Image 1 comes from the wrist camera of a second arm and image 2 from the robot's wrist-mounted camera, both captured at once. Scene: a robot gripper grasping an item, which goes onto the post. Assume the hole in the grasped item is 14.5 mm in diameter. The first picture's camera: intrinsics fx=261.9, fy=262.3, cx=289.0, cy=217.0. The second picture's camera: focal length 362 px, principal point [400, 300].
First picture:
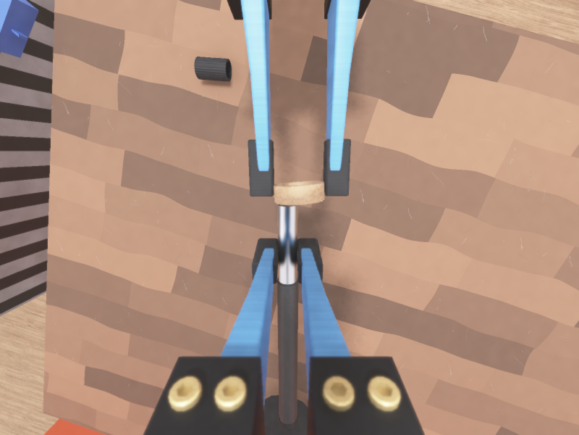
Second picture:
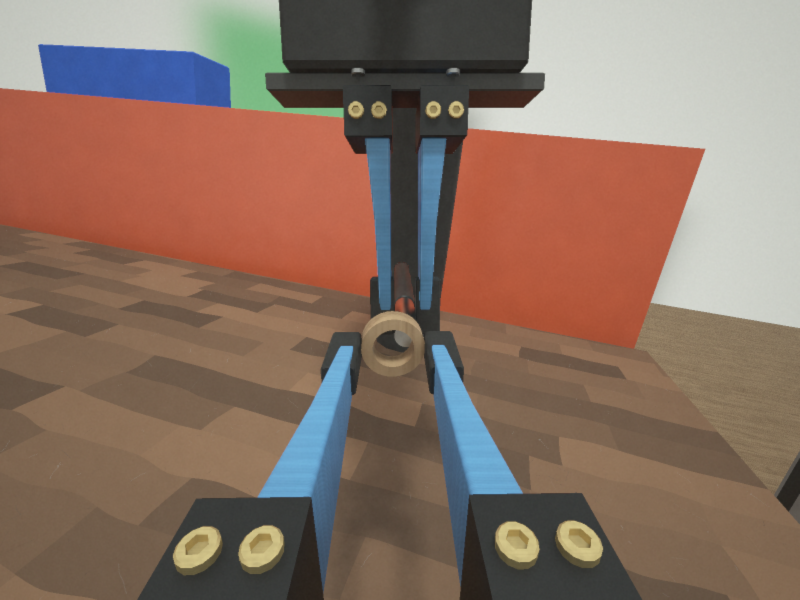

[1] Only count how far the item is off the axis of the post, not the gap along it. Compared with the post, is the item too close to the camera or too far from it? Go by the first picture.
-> Too far
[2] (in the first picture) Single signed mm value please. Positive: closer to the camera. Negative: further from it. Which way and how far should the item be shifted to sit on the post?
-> 0.8
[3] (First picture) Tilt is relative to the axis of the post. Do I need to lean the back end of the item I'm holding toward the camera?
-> Yes.
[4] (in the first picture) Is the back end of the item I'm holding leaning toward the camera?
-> No.
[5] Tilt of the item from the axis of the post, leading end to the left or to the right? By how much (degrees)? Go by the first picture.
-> right, 4°
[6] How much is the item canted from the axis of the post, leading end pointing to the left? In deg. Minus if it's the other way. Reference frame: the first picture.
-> -4
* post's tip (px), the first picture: [287, 204]
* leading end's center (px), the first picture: [299, 200]
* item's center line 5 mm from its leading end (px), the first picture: [298, 189]
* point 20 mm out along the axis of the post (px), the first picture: [287, 158]
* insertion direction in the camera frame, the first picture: [0.00, 0.95, 0.30]
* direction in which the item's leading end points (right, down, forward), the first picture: [0.07, 0.97, 0.22]
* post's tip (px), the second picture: [406, 335]
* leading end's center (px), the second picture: [392, 338]
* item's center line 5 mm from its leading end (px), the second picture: [392, 345]
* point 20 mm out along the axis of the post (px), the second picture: [408, 358]
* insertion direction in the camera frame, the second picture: [-0.01, -0.27, 0.96]
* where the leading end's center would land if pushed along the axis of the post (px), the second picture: [392, 337]
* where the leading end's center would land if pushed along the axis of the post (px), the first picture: [299, 203]
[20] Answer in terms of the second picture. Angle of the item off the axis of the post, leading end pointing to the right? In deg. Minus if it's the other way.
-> -4
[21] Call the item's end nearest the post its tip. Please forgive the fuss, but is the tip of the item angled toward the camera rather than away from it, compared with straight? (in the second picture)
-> Yes
